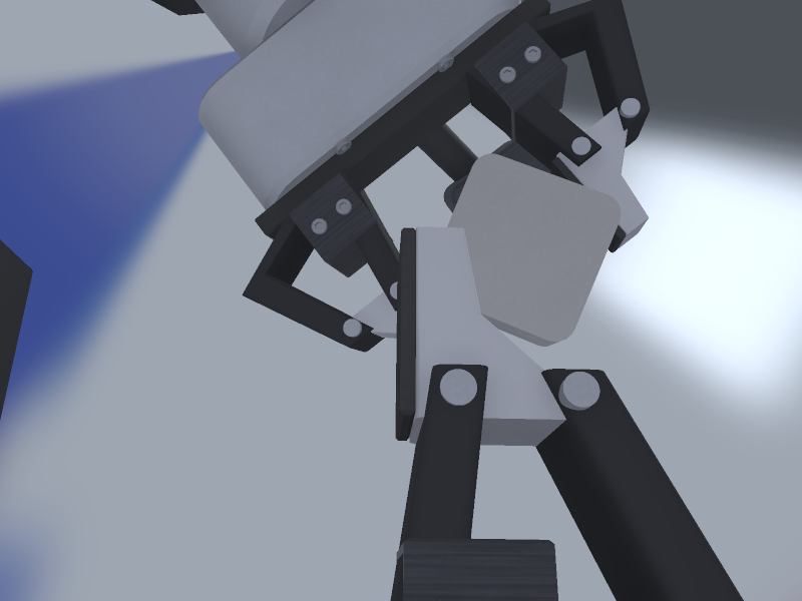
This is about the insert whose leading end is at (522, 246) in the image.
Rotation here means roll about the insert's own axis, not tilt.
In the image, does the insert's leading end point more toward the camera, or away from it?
Toward
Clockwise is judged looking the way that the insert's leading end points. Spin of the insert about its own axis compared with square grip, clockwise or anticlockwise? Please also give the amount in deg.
29 deg clockwise
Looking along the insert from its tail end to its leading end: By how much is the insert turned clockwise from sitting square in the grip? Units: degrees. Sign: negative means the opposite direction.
29
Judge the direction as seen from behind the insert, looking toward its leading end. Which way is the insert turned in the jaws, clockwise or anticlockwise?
Clockwise
